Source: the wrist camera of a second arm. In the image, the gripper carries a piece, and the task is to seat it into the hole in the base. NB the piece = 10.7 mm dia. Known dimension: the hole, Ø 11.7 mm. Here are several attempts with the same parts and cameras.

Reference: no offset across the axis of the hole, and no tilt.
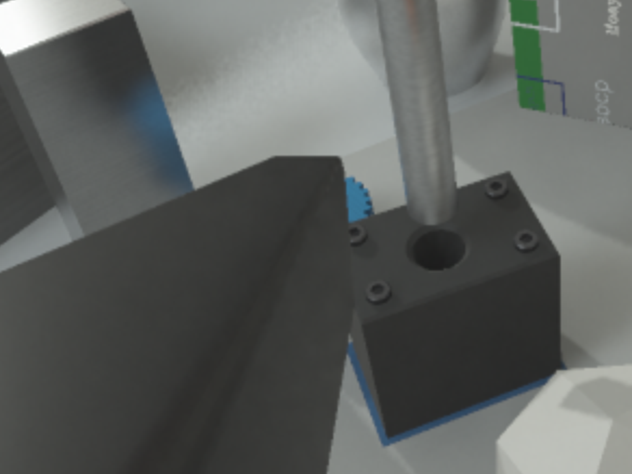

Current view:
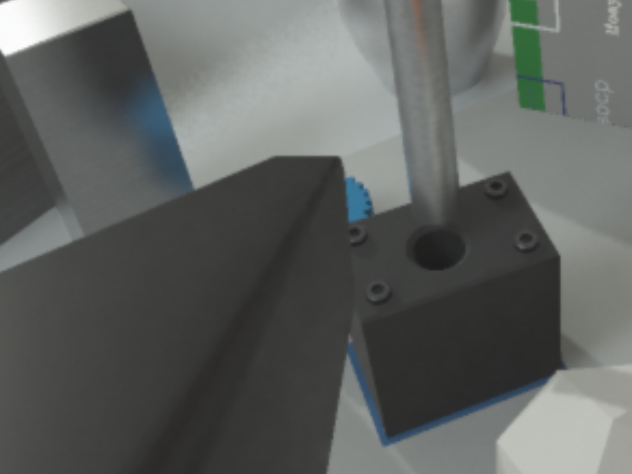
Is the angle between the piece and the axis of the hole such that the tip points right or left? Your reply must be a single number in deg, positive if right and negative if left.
-1
